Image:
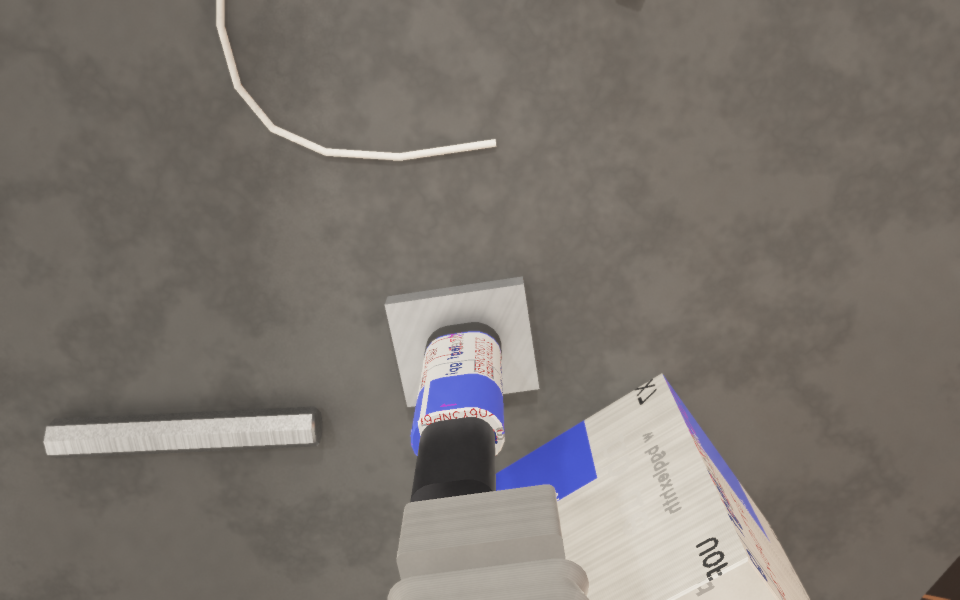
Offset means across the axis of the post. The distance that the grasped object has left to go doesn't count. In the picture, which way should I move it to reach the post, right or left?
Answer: left
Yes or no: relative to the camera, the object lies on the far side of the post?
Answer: No
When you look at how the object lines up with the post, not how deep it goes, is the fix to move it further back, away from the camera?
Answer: Yes
